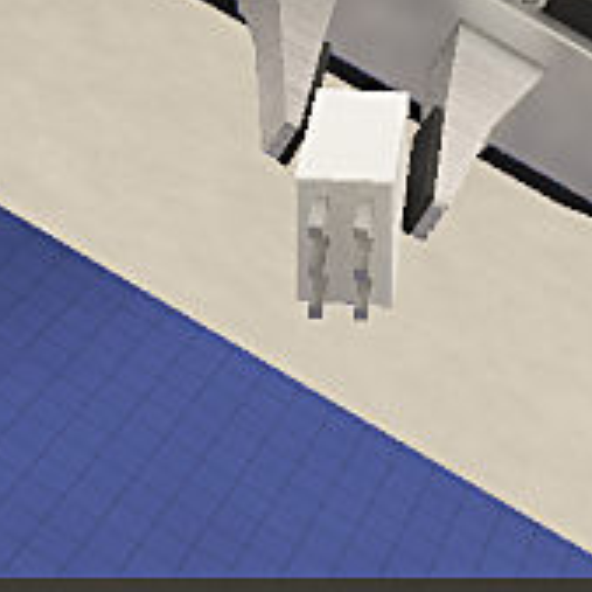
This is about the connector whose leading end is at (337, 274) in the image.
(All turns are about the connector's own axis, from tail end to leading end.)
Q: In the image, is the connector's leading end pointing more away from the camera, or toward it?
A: toward

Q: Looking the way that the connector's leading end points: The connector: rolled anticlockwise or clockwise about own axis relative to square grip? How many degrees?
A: clockwise, 30 deg
